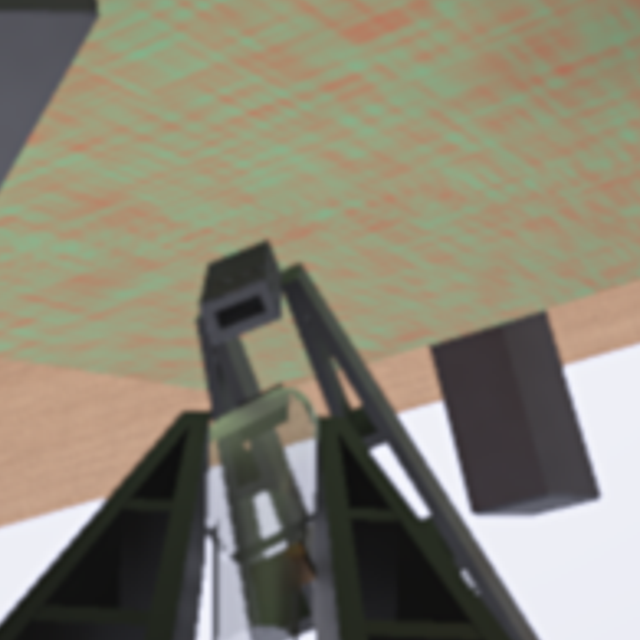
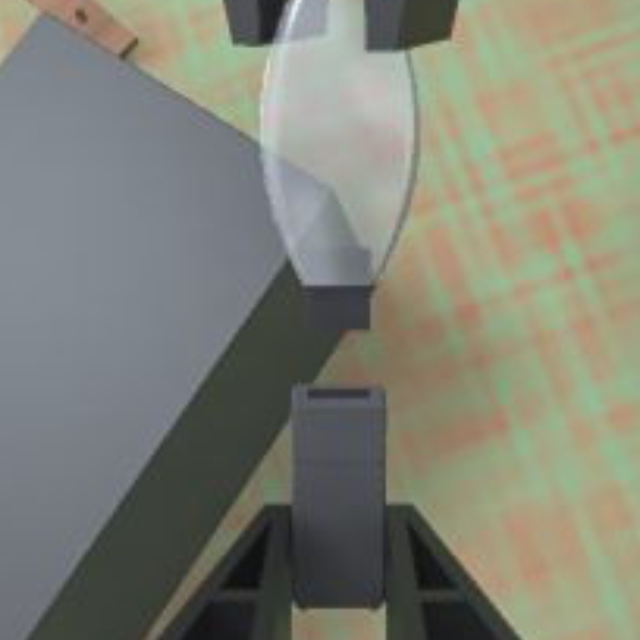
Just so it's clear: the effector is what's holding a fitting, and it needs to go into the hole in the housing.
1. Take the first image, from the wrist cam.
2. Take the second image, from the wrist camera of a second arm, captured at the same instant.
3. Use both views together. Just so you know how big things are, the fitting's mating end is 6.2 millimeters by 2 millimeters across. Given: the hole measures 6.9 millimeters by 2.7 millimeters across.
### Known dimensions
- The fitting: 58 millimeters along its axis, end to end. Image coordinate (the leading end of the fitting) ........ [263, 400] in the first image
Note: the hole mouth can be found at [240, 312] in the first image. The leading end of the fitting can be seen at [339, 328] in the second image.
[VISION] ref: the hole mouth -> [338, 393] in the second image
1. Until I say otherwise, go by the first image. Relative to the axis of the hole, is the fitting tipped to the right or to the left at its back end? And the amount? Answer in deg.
0°

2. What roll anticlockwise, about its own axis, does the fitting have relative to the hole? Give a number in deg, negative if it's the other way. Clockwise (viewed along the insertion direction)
5

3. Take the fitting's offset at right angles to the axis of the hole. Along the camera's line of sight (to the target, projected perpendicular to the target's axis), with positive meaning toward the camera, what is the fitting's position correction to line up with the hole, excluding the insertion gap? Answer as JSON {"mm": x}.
{"mm": 7.9}

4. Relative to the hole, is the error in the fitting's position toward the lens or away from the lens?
Away from the lens

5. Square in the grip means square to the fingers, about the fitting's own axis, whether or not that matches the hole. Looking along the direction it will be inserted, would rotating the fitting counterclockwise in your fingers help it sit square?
No
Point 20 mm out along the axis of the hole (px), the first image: [234, 360]
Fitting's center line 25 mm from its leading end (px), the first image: [260, 484]
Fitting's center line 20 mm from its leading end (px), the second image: [339, 133]
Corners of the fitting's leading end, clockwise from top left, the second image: [308, 325], [368, 324], [370, 330], [309, 332]
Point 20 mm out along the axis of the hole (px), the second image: [338, 214]
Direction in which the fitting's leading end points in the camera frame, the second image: [0.00, 0.99, 0.11]
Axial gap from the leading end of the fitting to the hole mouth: 10.4 mm
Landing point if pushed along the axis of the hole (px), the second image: [339, 426]
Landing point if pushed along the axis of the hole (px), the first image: [264, 372]

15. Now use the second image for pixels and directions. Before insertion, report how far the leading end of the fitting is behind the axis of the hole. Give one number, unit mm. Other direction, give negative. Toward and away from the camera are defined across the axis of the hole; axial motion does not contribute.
-8.8
